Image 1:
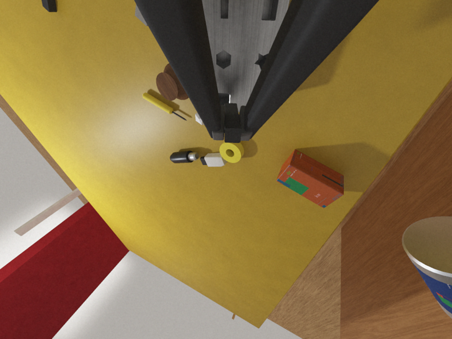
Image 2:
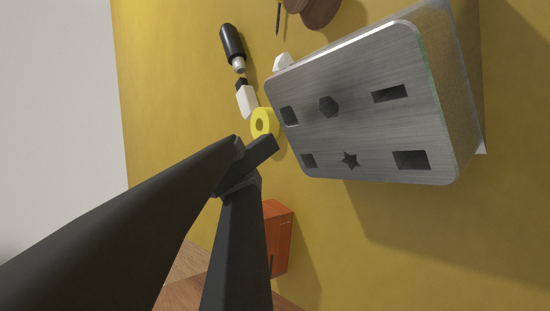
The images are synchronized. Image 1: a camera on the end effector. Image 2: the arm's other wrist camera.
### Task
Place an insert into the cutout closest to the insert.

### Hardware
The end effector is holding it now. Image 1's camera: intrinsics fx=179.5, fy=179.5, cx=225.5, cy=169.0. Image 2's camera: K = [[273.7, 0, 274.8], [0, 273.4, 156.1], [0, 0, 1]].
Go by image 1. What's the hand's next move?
Tilt the insert's rear end 3.4° away from the camera, pivoting on its tip. Move the insert 6 mm left. Then push it straight in.
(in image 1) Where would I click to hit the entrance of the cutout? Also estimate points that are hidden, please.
[222, 100]
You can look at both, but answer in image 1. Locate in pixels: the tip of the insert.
[230, 109]
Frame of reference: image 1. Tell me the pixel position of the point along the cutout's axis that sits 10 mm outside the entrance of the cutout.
[222, 104]
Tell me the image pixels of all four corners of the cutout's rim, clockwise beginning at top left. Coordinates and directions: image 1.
[216, 93], [229, 93], [229, 106], [216, 106]
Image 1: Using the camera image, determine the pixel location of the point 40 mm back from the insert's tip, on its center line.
[232, 132]
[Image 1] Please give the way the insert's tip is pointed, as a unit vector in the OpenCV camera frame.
[-0.01, -0.63, 0.77]
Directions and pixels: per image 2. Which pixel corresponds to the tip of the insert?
[270, 142]
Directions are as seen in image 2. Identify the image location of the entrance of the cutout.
[288, 116]
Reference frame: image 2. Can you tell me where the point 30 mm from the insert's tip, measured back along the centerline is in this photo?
[229, 172]
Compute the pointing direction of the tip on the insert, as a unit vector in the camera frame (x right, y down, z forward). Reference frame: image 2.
[0.65, -0.52, 0.55]
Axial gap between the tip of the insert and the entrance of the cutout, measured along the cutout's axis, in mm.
19 mm
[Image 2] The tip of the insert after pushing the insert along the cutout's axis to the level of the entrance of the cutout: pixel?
[292, 126]
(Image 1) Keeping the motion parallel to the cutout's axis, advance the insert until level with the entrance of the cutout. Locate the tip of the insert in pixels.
[229, 100]
